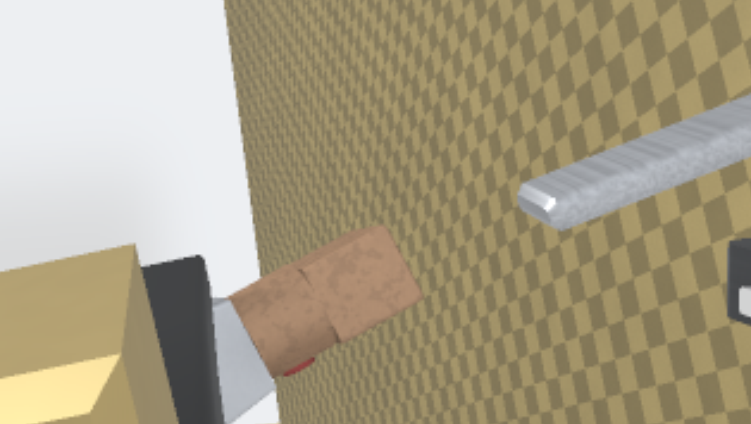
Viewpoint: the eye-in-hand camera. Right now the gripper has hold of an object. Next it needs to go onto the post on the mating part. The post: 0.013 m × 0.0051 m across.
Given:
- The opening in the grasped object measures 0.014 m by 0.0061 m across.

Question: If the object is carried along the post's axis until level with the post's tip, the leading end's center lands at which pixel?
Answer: (535,203)
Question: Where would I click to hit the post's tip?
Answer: (533,209)
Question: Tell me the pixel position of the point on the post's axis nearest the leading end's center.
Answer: (386,267)
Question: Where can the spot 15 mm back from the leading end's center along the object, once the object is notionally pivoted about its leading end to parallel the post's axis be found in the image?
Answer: (284,302)
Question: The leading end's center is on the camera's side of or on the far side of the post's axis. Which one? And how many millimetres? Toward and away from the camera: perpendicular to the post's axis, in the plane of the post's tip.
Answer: 2 mm to the camera's side
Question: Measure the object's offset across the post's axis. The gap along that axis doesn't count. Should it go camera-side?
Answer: No.
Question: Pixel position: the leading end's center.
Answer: (387,262)
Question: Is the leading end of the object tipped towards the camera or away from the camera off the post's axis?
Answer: Away
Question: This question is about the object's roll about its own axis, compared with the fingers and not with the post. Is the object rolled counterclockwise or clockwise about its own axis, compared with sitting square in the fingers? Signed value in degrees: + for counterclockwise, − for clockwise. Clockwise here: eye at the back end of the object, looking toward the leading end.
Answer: 17
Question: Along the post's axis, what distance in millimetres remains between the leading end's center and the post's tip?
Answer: 22 mm
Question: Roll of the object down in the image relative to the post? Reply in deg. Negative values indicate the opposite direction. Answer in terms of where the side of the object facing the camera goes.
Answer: -17
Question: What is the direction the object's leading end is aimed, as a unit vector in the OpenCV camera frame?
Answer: [0.88, -0.47, 0.08]
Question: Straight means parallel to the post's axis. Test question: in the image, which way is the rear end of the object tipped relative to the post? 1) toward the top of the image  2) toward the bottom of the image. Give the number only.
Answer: 2
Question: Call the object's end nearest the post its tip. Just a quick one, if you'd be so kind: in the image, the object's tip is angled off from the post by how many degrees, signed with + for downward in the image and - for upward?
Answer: -7°
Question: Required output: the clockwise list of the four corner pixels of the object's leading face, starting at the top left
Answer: (352,229), (386,223), (426,298), (388,295)
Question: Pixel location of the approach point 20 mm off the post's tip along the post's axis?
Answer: (398,262)
